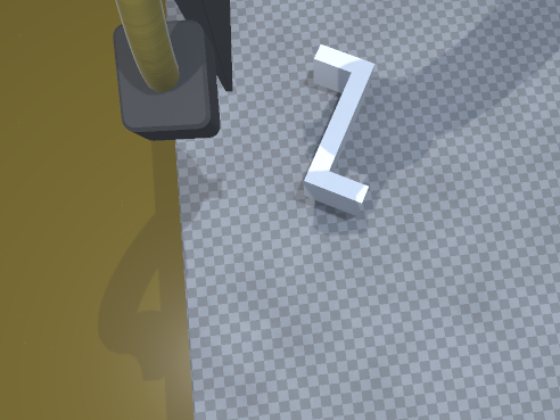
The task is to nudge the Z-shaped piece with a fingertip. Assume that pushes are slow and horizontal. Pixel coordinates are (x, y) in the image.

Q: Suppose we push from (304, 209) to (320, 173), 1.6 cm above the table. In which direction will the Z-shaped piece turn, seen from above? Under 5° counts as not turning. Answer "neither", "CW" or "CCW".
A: neither
